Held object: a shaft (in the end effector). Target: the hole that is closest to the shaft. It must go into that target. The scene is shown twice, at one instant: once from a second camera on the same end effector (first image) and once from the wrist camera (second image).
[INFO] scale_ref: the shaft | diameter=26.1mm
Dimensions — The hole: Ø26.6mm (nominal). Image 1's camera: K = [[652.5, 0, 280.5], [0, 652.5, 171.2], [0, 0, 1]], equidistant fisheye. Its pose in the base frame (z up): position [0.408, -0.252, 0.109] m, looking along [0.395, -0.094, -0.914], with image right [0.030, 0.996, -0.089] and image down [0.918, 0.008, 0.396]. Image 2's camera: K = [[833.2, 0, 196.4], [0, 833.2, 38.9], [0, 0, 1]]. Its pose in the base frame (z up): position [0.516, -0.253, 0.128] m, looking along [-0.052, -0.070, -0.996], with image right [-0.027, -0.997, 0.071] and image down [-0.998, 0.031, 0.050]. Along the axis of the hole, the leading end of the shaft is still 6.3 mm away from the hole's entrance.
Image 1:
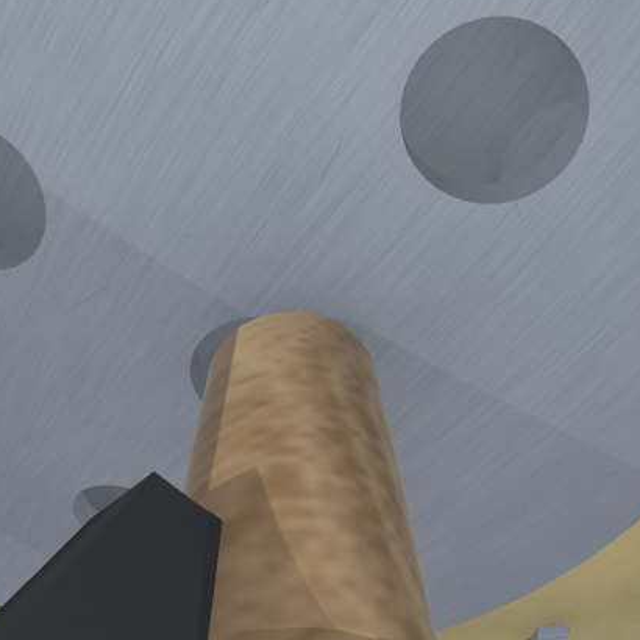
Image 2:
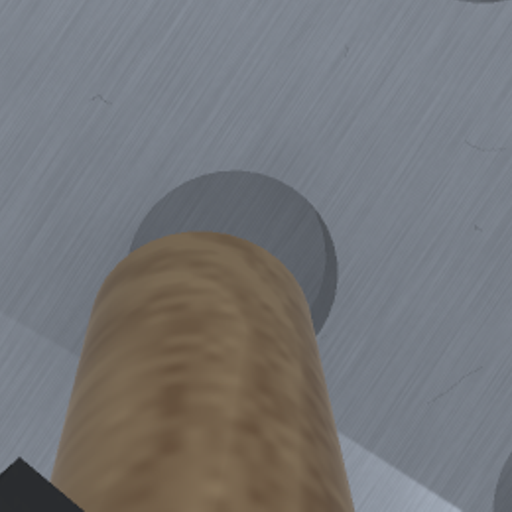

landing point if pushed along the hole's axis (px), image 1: [294, 360]
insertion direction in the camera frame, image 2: [-0.07, -0.05, 1.00]
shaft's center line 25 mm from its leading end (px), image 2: [199, 496]

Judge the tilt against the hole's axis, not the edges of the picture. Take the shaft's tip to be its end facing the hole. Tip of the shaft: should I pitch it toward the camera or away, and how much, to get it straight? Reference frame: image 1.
Toward, 11°

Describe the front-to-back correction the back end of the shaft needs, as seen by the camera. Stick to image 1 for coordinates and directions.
Leaning away from the camera
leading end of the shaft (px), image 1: [292, 386]
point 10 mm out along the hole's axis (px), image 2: [242, 305]

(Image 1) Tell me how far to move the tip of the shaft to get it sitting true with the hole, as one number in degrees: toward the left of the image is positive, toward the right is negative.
-3°

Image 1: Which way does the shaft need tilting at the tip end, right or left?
Right
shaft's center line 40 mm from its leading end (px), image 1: [293, 581]
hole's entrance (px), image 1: [268, 379]

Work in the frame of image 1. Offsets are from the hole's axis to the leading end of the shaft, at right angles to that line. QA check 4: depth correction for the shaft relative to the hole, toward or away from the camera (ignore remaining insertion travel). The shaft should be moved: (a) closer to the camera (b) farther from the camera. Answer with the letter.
b

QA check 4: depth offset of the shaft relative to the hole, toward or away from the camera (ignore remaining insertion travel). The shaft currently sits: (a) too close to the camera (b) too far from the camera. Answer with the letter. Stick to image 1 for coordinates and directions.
a
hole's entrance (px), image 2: [232, 276]
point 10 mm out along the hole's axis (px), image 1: [261, 421]
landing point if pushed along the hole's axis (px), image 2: [196, 313]
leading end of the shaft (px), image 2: [200, 333]
